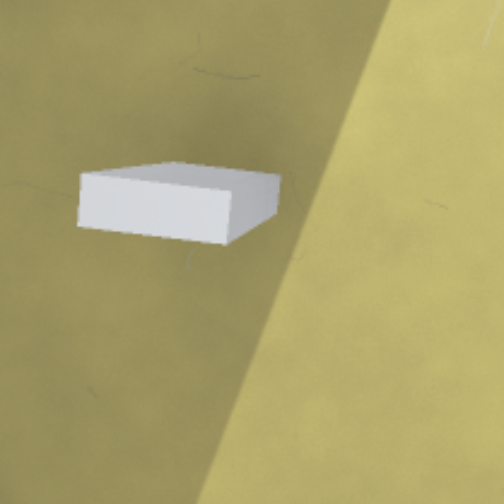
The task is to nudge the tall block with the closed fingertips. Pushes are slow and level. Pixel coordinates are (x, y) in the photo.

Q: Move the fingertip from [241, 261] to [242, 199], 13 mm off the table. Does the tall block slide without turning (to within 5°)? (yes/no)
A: no
